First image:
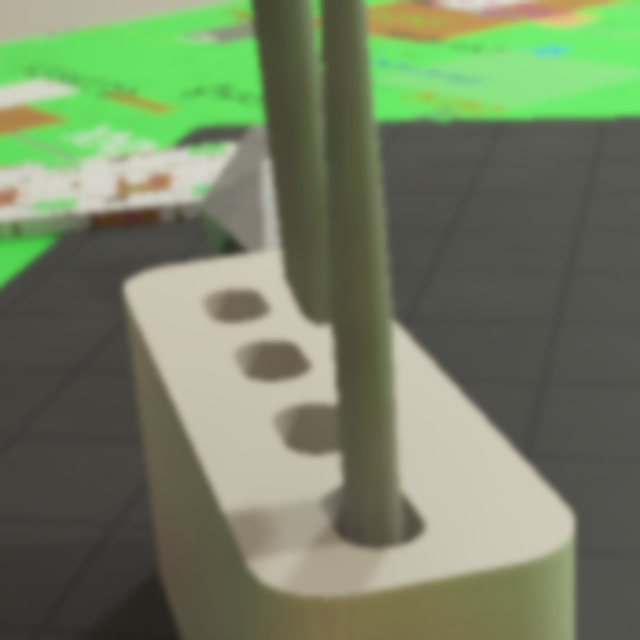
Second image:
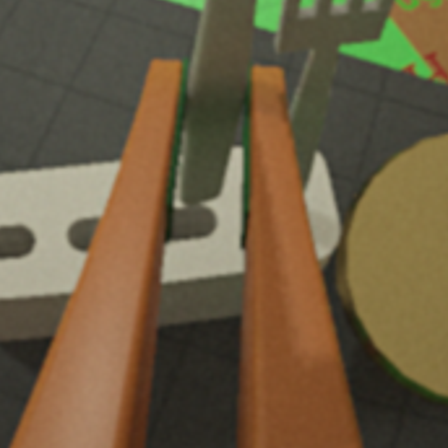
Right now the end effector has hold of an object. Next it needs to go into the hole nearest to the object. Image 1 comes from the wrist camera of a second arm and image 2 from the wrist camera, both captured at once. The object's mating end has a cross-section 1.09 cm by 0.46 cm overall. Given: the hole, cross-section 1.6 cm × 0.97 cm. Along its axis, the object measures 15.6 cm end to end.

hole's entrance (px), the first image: (316, 427)
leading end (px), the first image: (316, 316)
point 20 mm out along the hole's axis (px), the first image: (304, 275)
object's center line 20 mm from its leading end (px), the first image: (298, 152)
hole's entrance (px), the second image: (187, 223)
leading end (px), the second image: (199, 198)
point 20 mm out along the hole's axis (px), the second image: (188, 195)
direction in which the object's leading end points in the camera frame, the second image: [-0.06, 0.51, 0.86]
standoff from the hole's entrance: 16 mm
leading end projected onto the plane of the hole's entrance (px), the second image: (198, 220)
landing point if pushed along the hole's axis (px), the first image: (325, 436)
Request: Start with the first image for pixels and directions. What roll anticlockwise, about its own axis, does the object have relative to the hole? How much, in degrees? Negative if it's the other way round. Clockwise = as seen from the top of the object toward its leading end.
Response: 7
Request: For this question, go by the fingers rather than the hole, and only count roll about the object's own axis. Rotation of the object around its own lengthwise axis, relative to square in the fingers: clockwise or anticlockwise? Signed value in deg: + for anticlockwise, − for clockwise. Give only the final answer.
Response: 19
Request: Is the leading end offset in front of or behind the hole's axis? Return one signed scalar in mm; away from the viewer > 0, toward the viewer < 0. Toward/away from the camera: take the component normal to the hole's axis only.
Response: -3
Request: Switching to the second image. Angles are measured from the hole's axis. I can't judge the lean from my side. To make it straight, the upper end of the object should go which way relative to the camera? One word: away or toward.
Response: away
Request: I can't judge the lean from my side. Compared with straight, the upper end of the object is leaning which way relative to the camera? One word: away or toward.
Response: toward
